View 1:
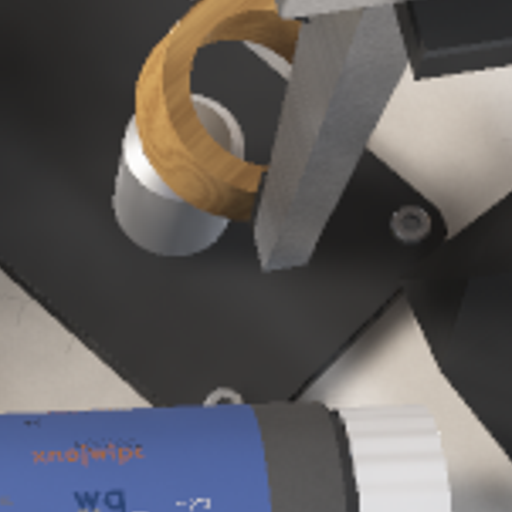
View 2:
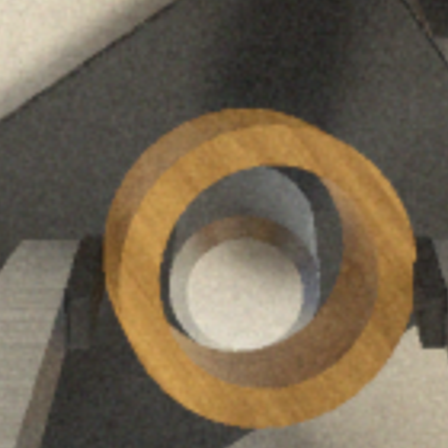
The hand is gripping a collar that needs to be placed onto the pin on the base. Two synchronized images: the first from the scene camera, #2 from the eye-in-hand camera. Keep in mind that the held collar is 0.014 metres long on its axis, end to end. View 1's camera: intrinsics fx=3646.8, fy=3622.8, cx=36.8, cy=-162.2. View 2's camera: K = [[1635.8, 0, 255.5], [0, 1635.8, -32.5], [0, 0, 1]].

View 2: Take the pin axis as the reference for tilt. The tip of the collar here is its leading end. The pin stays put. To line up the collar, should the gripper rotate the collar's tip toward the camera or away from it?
Rotate the tip 9° toward the camera.
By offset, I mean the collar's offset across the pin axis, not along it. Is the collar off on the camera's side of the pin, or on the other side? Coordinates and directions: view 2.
the camera's side
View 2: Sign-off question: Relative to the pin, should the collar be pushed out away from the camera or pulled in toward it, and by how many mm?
Out away from the camera, 7.1 mm
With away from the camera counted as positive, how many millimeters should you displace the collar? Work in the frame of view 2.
7.1 mm
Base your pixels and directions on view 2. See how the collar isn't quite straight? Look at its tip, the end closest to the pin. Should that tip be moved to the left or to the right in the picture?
Right
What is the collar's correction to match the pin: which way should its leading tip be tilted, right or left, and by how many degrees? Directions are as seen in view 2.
Right, 12 degrees
